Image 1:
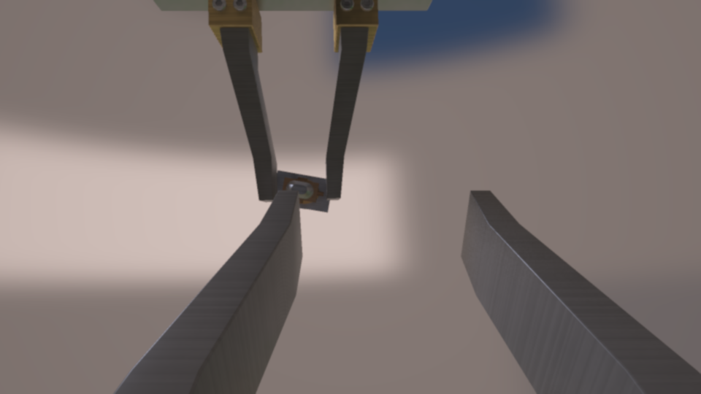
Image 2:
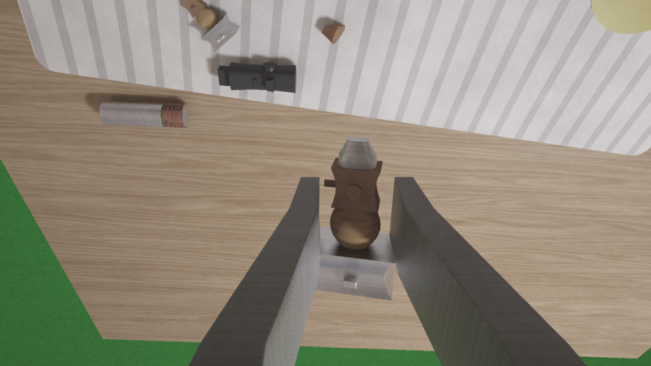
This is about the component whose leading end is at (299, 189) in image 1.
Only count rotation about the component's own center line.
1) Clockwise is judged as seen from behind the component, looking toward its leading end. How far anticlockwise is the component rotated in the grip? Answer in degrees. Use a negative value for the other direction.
11.5

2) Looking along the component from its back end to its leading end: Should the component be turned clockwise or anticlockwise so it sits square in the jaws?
Clockwise
